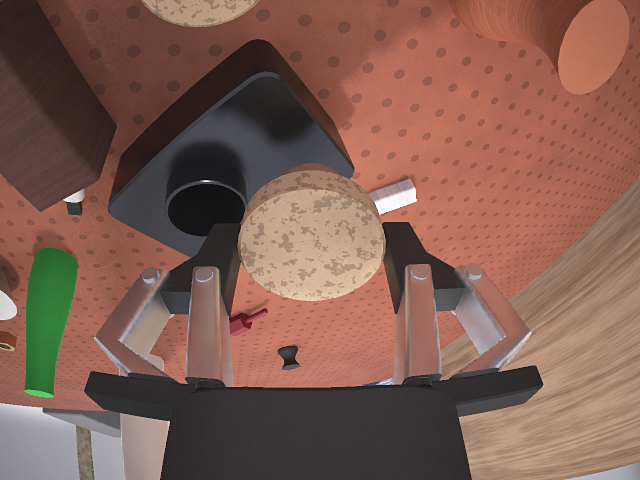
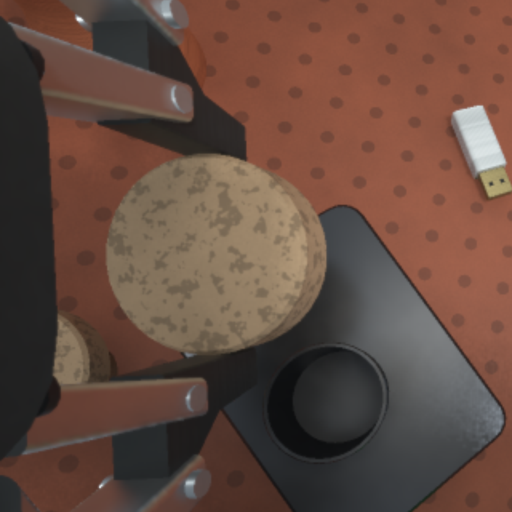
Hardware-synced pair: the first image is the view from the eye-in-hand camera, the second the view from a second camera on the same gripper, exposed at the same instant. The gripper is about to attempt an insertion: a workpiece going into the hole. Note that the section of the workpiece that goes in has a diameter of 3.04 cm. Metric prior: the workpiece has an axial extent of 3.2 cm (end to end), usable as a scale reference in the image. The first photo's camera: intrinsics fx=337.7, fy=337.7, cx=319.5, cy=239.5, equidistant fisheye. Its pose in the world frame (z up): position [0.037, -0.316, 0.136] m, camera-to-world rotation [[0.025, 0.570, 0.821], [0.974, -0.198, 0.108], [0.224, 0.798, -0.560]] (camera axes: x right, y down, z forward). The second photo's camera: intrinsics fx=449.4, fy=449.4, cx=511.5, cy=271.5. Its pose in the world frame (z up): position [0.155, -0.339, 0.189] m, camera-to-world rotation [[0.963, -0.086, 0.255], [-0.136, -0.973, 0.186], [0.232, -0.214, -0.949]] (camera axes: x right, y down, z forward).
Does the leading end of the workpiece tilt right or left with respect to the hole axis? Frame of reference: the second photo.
right
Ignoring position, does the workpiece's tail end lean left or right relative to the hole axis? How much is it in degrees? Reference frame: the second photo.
left, 13 degrees
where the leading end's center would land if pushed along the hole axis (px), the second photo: (289, 266)
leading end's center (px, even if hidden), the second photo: (281, 258)
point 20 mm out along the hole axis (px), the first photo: (207, 254)
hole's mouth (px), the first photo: (206, 212)
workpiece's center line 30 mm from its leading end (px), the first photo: (311, 250)
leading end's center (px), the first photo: (311, 194)
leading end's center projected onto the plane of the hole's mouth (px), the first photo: (306, 177)
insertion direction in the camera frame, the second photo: [-0.23, 0.21, 0.95]
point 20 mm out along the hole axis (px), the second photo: (313, 406)
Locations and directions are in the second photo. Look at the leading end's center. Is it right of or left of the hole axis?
left
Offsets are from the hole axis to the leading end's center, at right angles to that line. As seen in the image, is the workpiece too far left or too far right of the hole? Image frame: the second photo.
Too far left
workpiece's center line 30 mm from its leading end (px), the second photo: (209, 254)
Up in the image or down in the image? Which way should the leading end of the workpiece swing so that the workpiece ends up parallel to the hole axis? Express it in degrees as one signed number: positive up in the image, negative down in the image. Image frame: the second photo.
-13
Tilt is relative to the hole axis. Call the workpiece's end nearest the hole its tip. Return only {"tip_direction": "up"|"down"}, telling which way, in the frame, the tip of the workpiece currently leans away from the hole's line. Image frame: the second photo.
{"tip_direction": "up"}
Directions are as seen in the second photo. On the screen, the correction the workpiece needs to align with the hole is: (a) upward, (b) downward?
(b) downward
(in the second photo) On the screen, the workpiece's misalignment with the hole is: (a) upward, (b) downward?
(a) upward
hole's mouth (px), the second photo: (326, 401)
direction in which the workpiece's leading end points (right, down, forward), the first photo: [-0.03, -0.65, 0.76]
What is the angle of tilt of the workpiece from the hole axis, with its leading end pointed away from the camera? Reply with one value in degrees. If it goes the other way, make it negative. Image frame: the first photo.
14
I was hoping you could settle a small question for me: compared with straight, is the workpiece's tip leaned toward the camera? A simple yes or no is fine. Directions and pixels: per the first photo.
No
